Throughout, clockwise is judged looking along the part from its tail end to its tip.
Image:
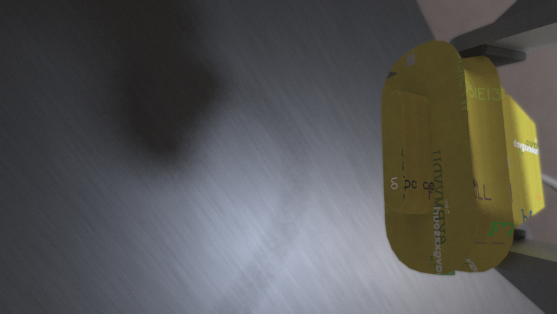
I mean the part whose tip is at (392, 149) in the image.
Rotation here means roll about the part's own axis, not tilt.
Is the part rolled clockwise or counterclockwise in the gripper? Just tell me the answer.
clockwise
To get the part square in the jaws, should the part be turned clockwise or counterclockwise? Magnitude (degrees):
counterclockwise, 9°
